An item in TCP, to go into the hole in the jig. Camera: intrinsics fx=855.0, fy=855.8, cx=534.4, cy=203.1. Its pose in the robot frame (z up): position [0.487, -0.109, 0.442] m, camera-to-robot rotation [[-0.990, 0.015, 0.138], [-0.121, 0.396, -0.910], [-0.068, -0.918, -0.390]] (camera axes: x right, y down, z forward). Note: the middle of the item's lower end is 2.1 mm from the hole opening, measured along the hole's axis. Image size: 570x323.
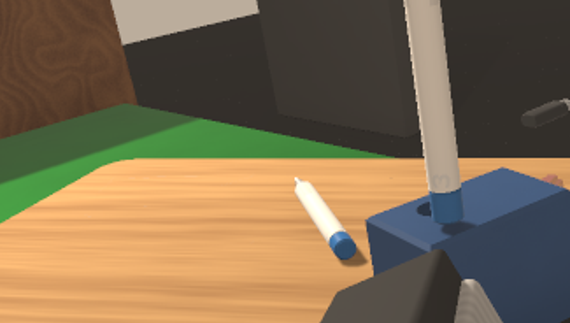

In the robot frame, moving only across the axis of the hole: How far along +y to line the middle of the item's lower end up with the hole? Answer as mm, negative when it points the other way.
-14.8

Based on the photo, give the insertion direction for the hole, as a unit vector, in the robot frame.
[0.00, 0.00, -1.00]

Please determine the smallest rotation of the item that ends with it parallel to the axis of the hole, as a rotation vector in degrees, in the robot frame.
[-2, -1, 0]

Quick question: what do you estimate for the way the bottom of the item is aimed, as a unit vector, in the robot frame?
[-0.02, 0.04, -1.00]

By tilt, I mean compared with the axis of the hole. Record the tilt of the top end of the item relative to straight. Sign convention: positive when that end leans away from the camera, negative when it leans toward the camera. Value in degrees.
2.5°

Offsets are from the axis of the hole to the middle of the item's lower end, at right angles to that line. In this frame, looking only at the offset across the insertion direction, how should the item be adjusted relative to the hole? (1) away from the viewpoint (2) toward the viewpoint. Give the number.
1

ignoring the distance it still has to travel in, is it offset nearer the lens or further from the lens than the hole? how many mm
nearer the lens, 16.4 mm

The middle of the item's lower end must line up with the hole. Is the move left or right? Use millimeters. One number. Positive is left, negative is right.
3.7

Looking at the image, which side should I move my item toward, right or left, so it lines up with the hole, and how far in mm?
Left, 3.7 mm

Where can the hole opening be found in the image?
[436, 208]

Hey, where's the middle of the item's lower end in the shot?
[448, 219]

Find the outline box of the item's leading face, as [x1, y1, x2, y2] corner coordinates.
[435, 214, 461, 224]

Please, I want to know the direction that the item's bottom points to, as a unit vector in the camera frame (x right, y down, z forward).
[0.08, 0.93, 0.35]

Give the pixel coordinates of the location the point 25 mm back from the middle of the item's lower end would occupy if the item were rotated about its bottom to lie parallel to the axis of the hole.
[440, 149]
